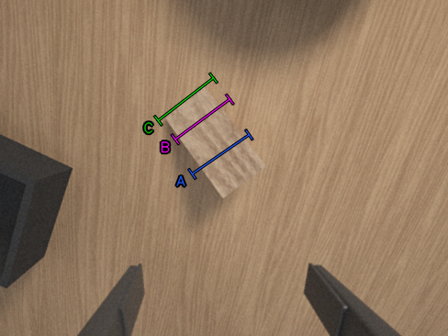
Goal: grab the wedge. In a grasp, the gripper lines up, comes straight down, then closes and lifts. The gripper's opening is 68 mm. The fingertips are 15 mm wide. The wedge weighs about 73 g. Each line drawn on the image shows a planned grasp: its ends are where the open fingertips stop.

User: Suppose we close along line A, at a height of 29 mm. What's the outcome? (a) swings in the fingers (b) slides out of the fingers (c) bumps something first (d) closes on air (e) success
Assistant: e
